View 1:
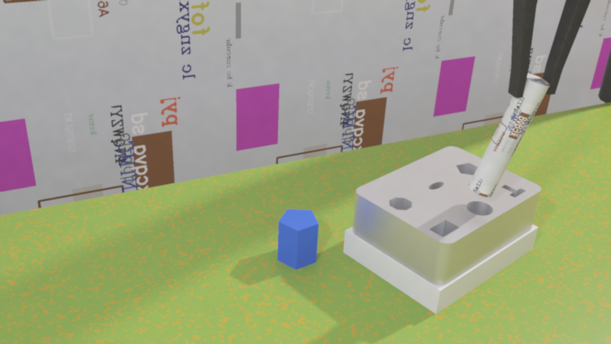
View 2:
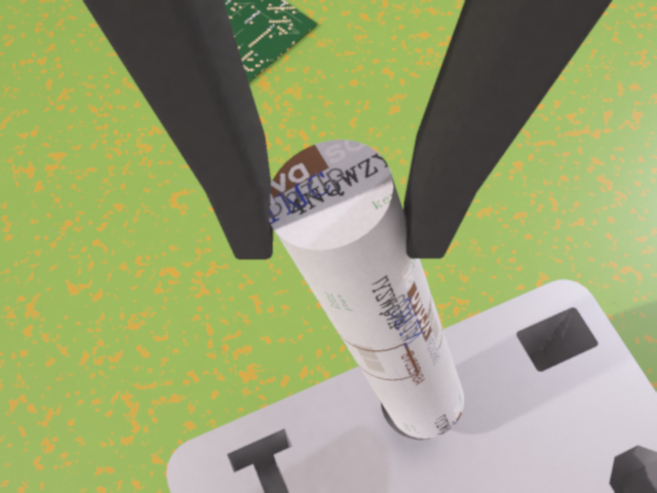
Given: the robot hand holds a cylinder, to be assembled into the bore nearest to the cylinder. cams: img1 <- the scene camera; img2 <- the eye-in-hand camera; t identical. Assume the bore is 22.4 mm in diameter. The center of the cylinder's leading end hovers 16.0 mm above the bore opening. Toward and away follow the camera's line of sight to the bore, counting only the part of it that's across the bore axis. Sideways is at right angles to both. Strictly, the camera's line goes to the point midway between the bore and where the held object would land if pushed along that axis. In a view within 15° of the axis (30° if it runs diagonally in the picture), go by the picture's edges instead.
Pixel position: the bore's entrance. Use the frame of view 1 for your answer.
[479, 208]
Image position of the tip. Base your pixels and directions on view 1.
[480, 189]
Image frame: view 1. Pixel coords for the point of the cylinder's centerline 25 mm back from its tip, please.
[493, 165]
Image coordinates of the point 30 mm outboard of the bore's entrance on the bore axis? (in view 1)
[485, 177]
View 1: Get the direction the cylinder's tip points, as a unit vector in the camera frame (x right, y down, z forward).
[-0.31, 0.83, 0.46]
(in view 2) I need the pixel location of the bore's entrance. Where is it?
[418, 401]
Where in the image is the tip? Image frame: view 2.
[425, 400]
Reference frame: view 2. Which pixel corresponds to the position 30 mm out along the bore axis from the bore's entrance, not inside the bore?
[430, 371]
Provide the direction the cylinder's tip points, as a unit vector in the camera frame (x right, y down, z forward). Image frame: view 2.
[0.26, 0.49, 0.83]
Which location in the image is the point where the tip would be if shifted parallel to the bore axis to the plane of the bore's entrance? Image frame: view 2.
[419, 414]
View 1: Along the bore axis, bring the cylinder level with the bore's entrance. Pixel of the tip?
[477, 205]
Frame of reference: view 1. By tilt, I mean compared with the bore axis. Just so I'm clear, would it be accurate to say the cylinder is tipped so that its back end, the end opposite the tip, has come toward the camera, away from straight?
No
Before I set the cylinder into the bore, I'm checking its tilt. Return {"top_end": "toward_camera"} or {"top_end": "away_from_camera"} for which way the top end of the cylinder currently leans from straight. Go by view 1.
{"top_end": "away_from_camera"}
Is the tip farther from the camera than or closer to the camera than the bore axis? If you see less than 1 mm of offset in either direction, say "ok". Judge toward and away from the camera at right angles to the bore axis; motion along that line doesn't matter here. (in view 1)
farther
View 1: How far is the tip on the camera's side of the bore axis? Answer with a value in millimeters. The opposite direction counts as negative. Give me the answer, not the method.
-3.1
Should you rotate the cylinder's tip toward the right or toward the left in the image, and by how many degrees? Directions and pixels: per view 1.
Toward the right, 14°
